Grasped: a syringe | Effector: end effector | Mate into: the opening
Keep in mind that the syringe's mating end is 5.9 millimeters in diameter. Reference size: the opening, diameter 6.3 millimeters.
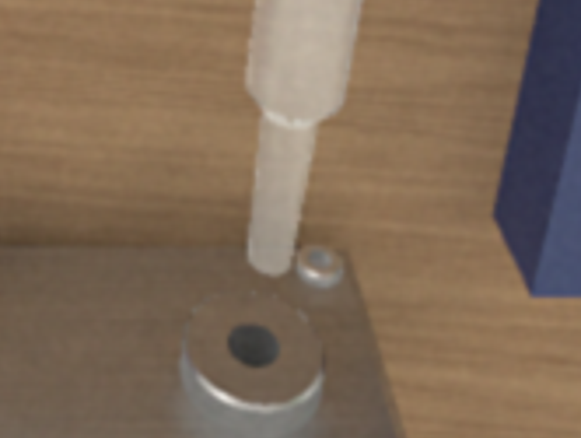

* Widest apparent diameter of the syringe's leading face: 43 px
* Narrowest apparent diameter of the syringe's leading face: 32 px
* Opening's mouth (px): (253, 345)
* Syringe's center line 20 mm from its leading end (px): (289, 123)
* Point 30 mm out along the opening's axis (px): (275, 151)
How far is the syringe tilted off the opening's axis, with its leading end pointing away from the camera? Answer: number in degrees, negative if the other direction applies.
+1.6
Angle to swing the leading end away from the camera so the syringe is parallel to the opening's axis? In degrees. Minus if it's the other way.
-1.6
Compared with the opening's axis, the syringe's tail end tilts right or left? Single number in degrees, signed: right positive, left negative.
+1.3
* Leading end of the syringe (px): (268, 257)
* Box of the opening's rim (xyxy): [227, 323, 280, 367]
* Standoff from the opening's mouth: 15.5 mm
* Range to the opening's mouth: 15.1 cm
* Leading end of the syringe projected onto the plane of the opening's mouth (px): (257, 353)
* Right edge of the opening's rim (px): (279, 351)
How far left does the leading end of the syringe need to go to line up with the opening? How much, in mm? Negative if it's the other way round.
+0.6
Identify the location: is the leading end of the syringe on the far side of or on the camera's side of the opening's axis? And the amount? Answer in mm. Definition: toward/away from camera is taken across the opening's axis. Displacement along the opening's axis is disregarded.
1.0 mm to the camera's side
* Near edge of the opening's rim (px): (250, 367)
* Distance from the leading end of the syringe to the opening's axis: 1.2 mm
